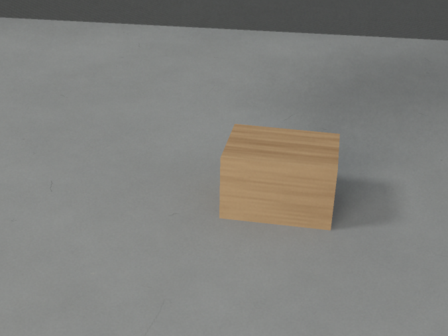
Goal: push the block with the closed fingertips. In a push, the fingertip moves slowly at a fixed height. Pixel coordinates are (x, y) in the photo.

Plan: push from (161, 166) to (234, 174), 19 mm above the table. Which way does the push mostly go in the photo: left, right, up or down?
right

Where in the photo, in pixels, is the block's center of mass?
(280, 175)

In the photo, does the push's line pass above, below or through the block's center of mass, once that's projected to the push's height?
Below it

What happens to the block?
It slides, and turns counterclockwise by about 15° (seen from above).
